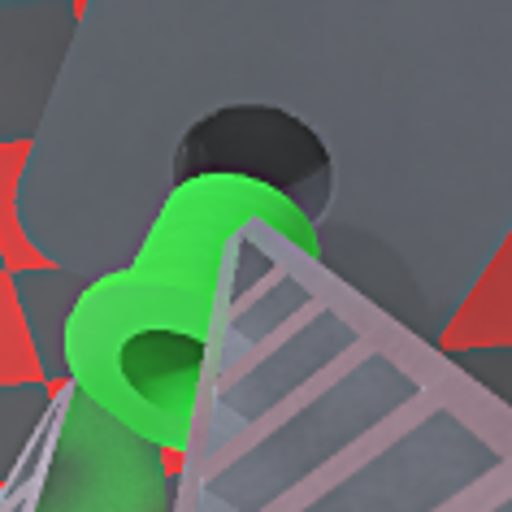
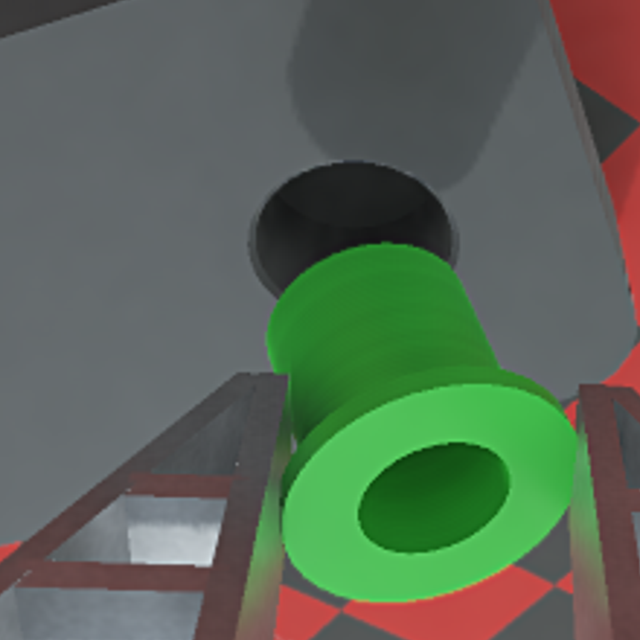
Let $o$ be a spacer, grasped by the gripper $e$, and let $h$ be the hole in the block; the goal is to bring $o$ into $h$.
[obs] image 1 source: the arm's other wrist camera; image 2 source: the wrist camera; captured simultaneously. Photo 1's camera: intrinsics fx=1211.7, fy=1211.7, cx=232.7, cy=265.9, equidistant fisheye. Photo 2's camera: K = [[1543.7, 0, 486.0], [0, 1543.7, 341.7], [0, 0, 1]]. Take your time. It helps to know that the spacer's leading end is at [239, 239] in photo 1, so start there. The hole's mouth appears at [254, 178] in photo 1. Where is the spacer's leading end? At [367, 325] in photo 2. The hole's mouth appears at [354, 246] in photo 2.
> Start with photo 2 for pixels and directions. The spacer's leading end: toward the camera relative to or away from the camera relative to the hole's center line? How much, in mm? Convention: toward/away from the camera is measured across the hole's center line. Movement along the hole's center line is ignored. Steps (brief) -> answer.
Photo 2: leading end at [367, 325], hole at [354, 246]
Photo 1: leading end at [239, 239], hole at [254, 178]
Let g be the gap along the axis, d the offset away from photo 2's camera, and s the offset to the right in photo 2
s ≈ 1.1 mm
In photo 2 it looks 6.7 mm out along the axis: 0.62 g + 0.78 d - 0.01 s = 6.7
In photo 1 it looks 6.7 mm out along the axis: 0.49 g - 0.46 d + 0.74 s = 6.7
Solving: g = 11.5 mm, d = -0.5 mm
So: 0.5 mm toward
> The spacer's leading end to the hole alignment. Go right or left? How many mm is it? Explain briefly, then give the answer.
Leading end at [367, 325], hole at [354, 246]
Gap along the axis ≈ 11.5 mm
Pushed straight in, it lands at [366, 241]
Its miss has a component of 12.6 px right
Scale that way ≈ 11.05 px/mm
Offset = 12.6 / 11.05 = 1.1 mm
So: 1.1 mm left
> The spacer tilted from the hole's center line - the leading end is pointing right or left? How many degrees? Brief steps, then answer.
Leading end at [367, 325]
20 mm back along its center line: [432, 494]
If it were straight, that would be at [369, 499]
The difference has a component of 63.6 px right
At about 13.19 px/mm, that's 63.6 / 13.19 = 4.8 mm
Its rear end leans asin(4.8 / 20) = 14° that way, so its leading end points left
So: 14 deg left
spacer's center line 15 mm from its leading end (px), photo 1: [196, 335]
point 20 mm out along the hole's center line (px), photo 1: [232, 272]
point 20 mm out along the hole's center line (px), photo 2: [354, 399]
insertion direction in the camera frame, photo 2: [-0.06, -0.67, 0.74]
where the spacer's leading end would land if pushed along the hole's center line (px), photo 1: [251, 187]
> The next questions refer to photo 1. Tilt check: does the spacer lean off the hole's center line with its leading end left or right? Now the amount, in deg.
8 deg right
